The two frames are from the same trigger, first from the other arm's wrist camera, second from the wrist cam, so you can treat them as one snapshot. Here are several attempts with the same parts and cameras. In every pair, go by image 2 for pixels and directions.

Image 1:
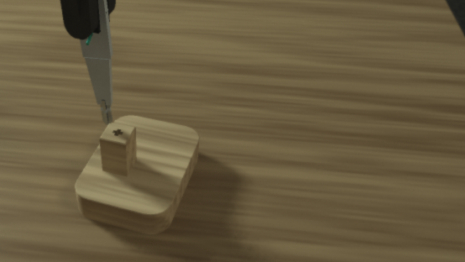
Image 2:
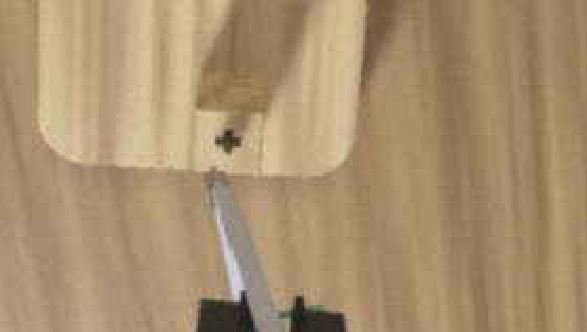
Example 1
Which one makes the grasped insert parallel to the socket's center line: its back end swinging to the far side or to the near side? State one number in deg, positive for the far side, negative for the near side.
1.8
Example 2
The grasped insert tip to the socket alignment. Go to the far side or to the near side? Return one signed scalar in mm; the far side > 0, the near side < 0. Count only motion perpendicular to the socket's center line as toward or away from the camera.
-5.1
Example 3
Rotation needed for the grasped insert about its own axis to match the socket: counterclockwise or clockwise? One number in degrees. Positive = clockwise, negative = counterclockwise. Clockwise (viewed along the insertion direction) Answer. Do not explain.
9.0
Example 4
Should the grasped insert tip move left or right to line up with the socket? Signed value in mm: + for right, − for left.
1.9
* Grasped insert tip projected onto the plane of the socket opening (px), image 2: [214, 168]

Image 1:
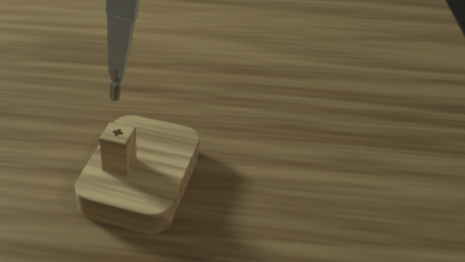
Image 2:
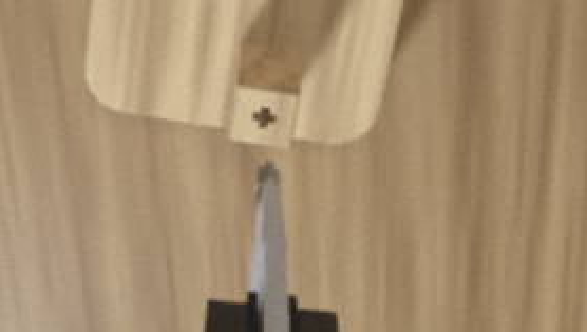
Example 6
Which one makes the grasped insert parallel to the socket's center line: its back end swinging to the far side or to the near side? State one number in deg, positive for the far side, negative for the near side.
7.5
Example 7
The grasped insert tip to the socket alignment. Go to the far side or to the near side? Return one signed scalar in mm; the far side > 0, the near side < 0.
-0.1
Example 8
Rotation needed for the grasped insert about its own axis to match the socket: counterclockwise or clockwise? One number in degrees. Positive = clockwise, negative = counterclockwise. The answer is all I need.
-3.2
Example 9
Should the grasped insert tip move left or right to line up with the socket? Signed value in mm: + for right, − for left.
-1.2
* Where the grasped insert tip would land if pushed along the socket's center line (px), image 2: [270, 118]

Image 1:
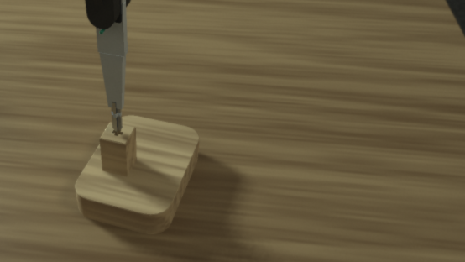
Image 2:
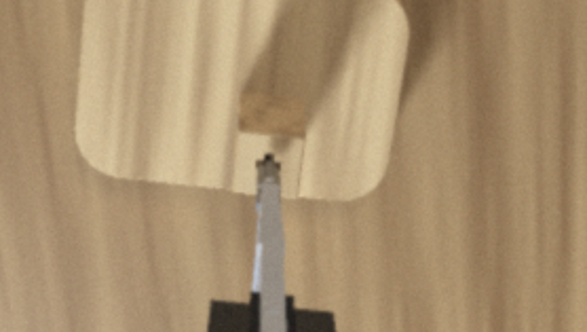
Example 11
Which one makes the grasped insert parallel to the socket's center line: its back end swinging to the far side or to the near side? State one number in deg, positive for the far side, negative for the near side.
0.0
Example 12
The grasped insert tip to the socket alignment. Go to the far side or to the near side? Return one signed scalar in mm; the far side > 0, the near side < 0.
0.0
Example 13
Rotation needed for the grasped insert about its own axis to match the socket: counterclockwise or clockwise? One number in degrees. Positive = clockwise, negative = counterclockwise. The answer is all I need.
0.0
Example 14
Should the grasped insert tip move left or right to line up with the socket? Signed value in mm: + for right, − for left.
0.0
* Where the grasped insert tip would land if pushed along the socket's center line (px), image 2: [268, 165]

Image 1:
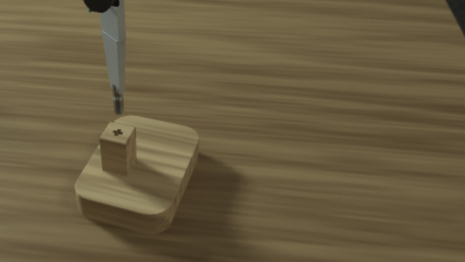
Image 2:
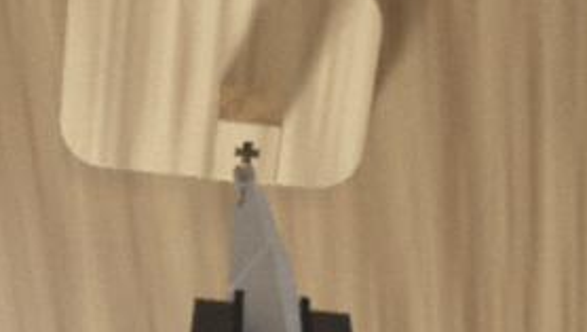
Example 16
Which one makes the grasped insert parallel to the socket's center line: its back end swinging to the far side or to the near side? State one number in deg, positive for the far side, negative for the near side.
0.2
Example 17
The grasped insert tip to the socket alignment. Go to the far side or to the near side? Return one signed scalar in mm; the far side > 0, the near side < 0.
1.0
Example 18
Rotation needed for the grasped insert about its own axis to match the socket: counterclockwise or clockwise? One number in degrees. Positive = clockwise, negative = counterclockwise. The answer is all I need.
-31.6
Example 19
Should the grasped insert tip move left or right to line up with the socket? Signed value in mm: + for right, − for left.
0.6
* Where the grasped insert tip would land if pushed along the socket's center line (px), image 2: [243, 147]
